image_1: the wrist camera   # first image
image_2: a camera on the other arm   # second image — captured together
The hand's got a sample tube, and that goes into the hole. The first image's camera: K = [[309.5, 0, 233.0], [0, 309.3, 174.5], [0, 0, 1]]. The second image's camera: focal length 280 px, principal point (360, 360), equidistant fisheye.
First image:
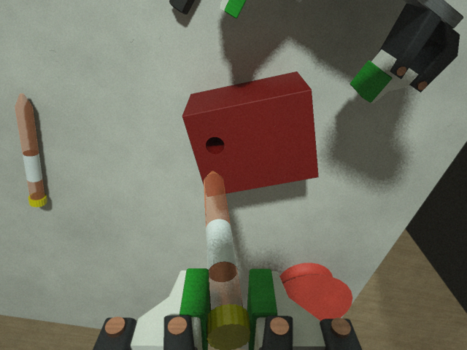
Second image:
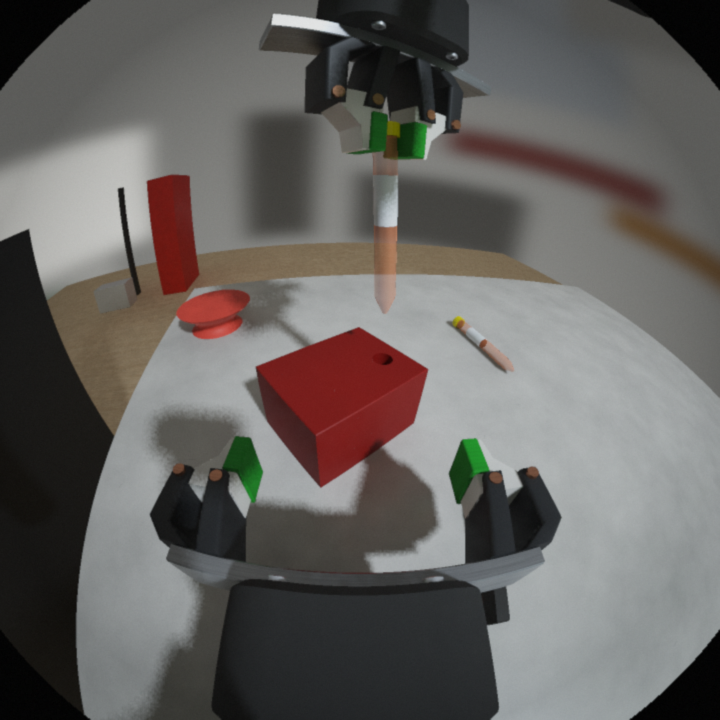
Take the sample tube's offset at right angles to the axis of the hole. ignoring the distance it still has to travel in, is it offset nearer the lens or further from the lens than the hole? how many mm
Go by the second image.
further from the lens, 2.8 mm

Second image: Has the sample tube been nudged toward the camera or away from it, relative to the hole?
Away from it

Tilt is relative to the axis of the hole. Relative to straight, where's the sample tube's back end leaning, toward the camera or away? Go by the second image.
It's leaning toward the camera.

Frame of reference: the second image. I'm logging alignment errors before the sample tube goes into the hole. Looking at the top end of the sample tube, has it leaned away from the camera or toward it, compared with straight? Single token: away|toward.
toward

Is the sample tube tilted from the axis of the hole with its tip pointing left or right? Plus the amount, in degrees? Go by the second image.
5 degrees right

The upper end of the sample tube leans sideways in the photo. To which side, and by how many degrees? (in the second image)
Left, 5°
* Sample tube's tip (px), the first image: (212, 173)
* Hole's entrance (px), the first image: (215, 145)
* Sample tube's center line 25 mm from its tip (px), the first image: (215, 200)
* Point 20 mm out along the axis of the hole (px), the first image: (213, 161)
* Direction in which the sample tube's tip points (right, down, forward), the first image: [-0.11, -0.51, 0.85]
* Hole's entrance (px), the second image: (382, 358)
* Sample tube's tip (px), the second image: (384, 312)
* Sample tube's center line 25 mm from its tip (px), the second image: (385, 266)
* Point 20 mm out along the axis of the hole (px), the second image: (386, 327)
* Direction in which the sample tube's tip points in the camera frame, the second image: [0.03, 0.79, 0.62]
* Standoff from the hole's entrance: 26.7 mm
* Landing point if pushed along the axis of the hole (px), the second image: (379, 355)
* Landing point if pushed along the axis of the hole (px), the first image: (215, 150)

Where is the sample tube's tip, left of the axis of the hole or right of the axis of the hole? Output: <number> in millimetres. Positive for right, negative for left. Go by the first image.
0.3
